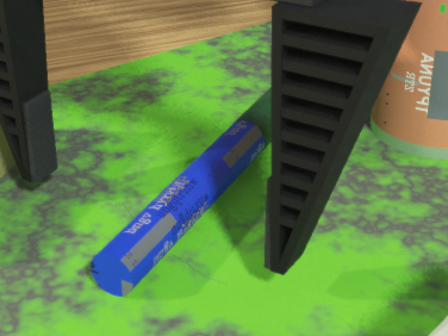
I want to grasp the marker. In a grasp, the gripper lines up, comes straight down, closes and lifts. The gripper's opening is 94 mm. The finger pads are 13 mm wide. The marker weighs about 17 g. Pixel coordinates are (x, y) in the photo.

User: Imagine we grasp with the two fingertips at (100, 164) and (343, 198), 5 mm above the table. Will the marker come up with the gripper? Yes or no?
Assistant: Yes
